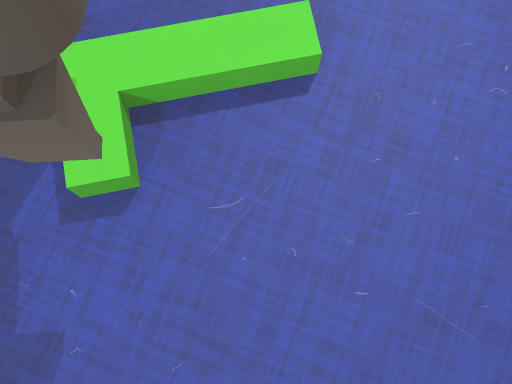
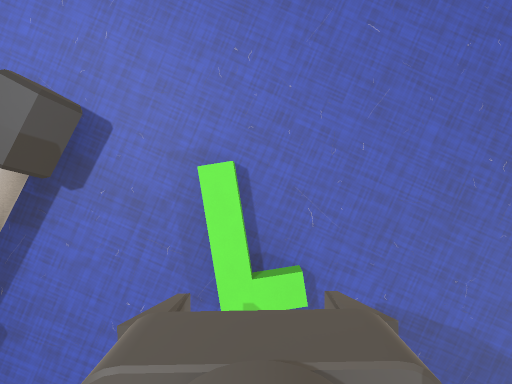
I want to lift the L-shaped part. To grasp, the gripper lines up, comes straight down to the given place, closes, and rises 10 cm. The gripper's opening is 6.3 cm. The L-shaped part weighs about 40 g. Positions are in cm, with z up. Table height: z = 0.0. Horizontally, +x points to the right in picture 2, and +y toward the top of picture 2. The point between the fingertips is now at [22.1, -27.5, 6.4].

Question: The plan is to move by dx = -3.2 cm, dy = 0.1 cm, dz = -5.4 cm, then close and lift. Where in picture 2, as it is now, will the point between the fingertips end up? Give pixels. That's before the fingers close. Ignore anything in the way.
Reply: [207, 275]

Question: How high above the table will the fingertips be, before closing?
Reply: 1.0 cm

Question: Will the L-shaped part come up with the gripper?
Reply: No

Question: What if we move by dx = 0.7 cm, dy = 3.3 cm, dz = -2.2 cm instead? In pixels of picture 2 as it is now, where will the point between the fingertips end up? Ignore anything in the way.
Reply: [270, 233]

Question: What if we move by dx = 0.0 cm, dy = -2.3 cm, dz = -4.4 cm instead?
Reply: [257, 318]

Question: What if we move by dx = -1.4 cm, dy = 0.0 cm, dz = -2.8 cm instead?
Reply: [232, 290]

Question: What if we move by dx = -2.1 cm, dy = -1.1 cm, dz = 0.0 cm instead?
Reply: [213, 333]

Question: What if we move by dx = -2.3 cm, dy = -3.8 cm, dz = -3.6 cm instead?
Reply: [218, 349]

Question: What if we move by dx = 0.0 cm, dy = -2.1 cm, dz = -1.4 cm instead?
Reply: [257, 339]

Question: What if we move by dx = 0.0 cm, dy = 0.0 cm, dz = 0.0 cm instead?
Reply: [258, 309]
